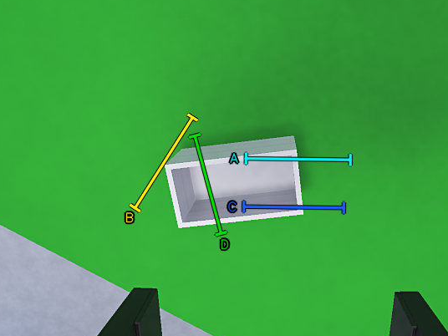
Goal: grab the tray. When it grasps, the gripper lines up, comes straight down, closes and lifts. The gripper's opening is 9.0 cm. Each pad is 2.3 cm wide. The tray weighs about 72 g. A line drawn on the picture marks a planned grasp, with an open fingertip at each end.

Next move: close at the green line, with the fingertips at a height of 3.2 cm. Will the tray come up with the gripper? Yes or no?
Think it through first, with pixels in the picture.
Open fingertips: (194, 135) and (221, 233)
Way in: clear.
The fingers overlap it by 2.4 cm from their tips.
Width at the pads: 5.4 cm
Once gripped, the pads press on it head-on.
Weight: about 72 g
Center of mass: (239, 178), 2.7 cm horizontally from the middle of where it's gripped
The pads can hold that.
Answer: Yes
